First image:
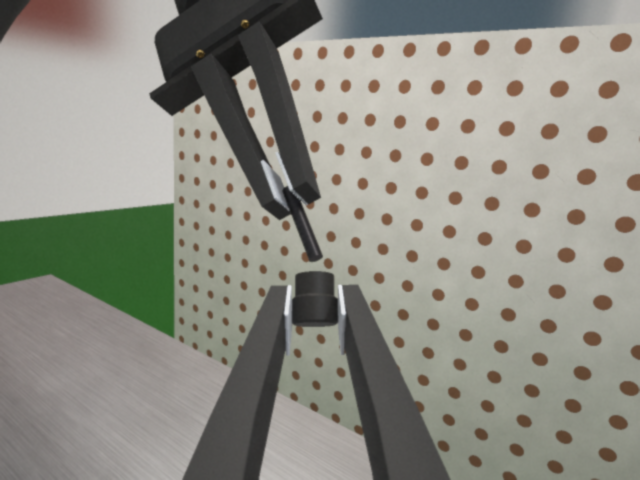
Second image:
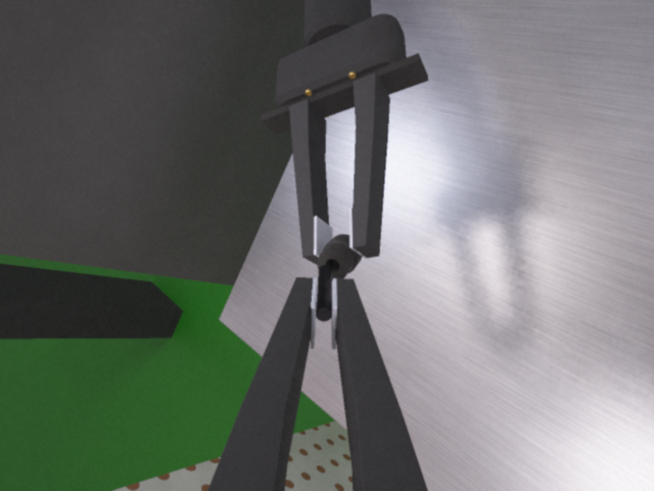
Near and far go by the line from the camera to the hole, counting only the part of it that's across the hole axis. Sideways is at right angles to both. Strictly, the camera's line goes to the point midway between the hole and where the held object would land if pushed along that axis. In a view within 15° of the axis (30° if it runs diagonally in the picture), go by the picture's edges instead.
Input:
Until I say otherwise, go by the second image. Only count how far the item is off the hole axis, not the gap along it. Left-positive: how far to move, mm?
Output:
-1.3 mm
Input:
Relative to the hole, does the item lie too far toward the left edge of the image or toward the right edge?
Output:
It lies too far toward the left edge.
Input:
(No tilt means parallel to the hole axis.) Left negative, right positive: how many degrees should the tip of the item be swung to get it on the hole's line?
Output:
17°
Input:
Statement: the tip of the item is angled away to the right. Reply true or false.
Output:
false
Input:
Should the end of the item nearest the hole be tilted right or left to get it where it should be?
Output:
right
